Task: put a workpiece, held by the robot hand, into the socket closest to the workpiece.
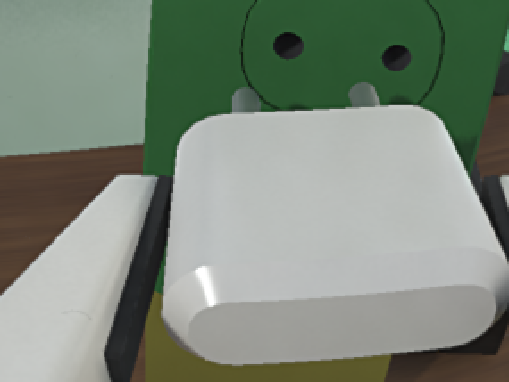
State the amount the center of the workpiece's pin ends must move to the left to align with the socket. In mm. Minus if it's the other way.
-6.9
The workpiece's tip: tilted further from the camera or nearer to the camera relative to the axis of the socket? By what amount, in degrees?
0°
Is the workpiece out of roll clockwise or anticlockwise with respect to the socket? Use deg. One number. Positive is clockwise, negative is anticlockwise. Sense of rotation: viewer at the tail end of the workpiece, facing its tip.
-8
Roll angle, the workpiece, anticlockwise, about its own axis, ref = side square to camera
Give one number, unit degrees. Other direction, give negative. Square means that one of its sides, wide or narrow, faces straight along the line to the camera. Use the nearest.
-8
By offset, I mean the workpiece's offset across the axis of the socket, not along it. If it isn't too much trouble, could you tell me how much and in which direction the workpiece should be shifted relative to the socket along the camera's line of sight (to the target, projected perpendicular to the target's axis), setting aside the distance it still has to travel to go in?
2.4 mm toward the camera
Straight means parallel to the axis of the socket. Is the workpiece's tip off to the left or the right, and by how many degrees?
The left, 5°
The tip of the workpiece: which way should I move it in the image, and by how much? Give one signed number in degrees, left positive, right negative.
-5°
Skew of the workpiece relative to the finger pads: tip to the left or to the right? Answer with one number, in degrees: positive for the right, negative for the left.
-6
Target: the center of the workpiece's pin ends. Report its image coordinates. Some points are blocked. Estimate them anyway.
(304, 95)
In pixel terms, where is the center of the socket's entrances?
(342, 52)
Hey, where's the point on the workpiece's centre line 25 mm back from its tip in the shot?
(319, 183)
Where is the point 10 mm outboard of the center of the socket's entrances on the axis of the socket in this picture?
(345, 79)
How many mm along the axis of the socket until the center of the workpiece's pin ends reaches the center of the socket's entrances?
10.5 mm
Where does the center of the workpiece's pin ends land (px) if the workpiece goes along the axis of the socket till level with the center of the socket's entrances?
(303, 66)
